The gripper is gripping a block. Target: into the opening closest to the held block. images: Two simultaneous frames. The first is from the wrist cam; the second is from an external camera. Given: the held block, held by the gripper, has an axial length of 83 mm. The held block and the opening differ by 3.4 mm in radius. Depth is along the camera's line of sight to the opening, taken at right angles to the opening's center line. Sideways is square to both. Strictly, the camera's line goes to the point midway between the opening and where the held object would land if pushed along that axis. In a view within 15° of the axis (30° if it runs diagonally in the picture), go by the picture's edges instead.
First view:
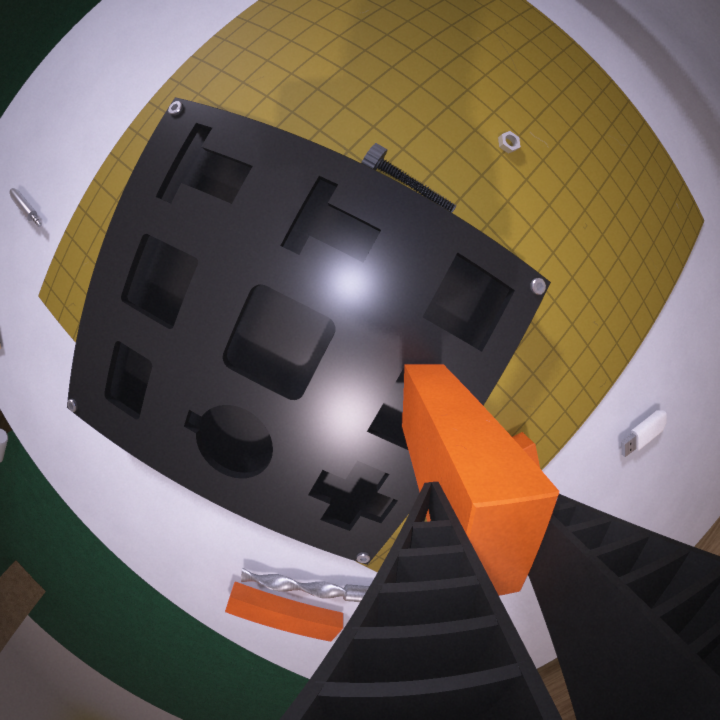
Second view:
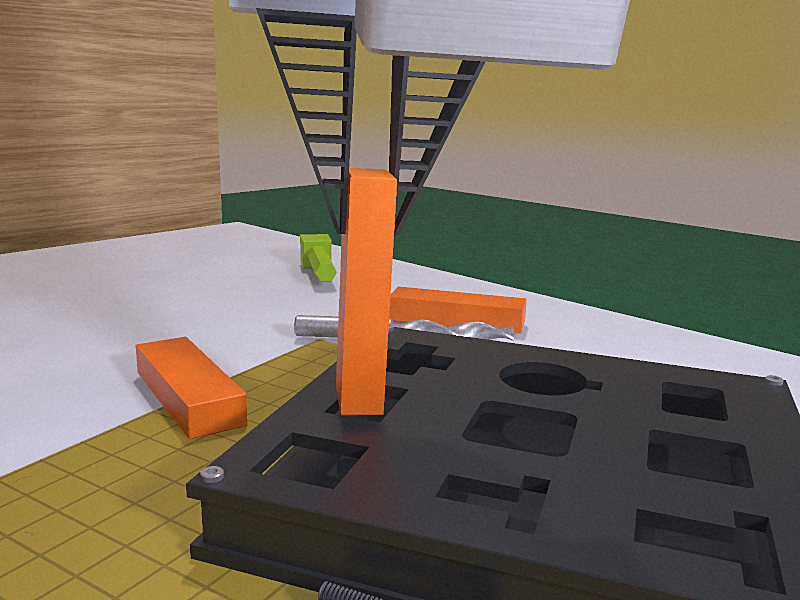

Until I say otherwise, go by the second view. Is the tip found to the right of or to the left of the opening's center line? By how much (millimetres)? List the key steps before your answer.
Tip at (358, 401), opening at (368, 400)
Gap along the axis ≈ 3.1 mm
Pushed straight in, it lands at (358, 408)
Its miss has a component of 9.3 px to the left
Scale that way ≈ 2.69 px/mm
Offset = 9.3 / 2.69 = 3.5 mm
=> Left, 3.5 mm

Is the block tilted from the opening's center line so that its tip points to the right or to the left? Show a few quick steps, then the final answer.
Tip at (358, 401)
50 mm back along its center line: (365, 268)
If it were straight, that would be at (360, 268)
The difference has a component of 4.9 px to the right
At about 2.88 px/mm, that's 4.9 / 2.88 = 1.7 mm
Its rear end leans asin(1.7 / 50) = 2° that way, so its tip points to the left
=> Left

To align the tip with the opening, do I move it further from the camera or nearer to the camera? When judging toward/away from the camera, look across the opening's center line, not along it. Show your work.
The second view: tip at (358, 401), opening at (368, 400)
The first view: tip at (422, 395), opening at (409, 410)
Let g be the gap along the axis, d the offset away from the second view's camera, and s the offset to the right in the second view
s ≈ -3.5 mm
In the second view it looks -0.3 mm out along the axis: 0.91 g + 0.41 d = -0.3
In the first view it looks -3.0 mm out along the axis: 0.41 g + 0.78 d - 0.47 s = -3.0
Solving: g = 3.1 mm, d = -7.6 mm
=> Further

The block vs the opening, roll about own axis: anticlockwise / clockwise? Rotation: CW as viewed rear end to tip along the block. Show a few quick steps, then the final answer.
Across its tip, its midline runs from (339, 401) to (377, 400)
Matched to the opening, that would run from (341, 397) to (376, 404)
So it's rolled about 28° anticlockwise
=> Anticlockwise
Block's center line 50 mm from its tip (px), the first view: (456, 461)
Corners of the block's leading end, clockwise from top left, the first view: (405, 365), (442, 365), (437, 423), (403, 424)
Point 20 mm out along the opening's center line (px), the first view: (419, 431)
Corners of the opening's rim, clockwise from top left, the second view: (323, 412), (357, 380), (409, 389), (380, 422)
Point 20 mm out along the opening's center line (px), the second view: (368, 350)
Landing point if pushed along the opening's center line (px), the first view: (420, 393)
